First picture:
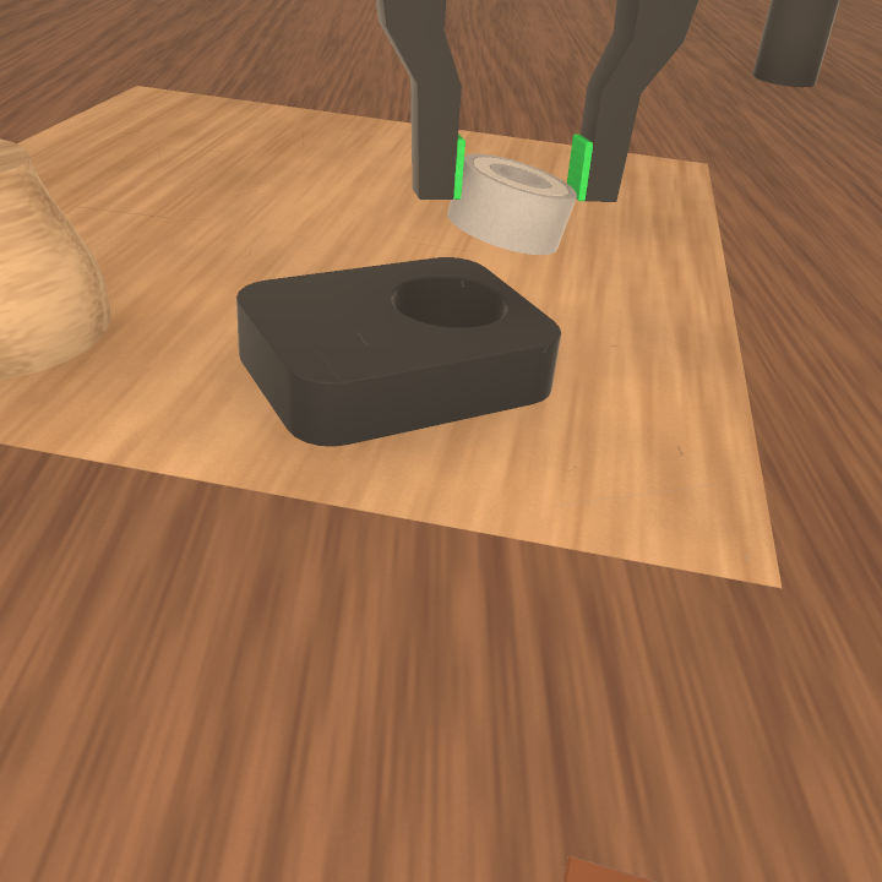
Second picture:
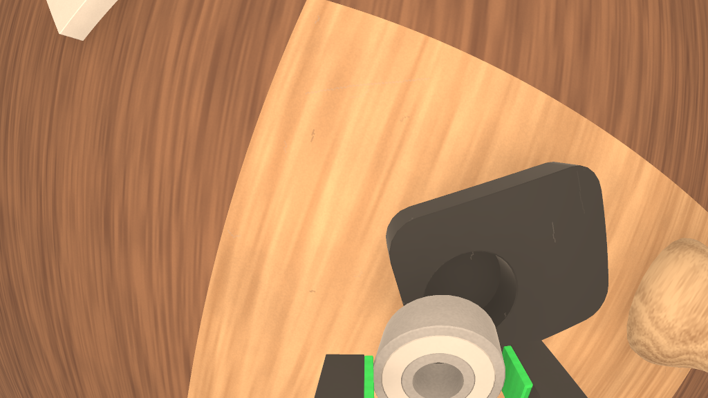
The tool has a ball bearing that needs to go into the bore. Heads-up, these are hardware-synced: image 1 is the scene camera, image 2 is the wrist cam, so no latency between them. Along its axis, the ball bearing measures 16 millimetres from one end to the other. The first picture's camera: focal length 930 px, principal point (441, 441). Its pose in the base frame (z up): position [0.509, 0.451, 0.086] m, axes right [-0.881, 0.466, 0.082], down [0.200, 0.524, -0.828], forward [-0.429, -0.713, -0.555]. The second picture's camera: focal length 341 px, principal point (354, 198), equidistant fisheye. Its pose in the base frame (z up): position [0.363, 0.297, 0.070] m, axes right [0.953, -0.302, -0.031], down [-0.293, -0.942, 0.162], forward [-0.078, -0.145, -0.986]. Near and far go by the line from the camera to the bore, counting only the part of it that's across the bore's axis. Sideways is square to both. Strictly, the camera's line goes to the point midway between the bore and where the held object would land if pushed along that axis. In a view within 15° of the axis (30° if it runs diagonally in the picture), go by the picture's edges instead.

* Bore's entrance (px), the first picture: (449, 300)
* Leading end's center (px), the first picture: (502, 230)
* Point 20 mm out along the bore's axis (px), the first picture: (456, 235)
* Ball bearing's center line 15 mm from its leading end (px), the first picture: (519, 179)
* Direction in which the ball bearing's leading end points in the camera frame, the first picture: [-0.28, 0.83, 0.49]
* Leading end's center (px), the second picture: (439, 346)
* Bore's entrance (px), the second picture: (471, 298)
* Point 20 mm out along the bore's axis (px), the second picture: (491, 328)
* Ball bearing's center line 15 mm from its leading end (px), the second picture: (438, 379)
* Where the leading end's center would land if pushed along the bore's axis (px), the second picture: (428, 314)
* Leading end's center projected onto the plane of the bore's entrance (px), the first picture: (494, 292)
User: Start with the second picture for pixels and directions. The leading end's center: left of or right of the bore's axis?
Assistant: Left
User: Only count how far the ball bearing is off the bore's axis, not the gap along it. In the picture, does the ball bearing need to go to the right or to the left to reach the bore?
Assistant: It needs to go to the right.
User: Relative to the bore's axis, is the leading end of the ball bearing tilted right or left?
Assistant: Right
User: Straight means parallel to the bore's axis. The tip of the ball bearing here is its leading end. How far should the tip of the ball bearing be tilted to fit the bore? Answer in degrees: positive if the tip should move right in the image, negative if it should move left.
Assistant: -11°
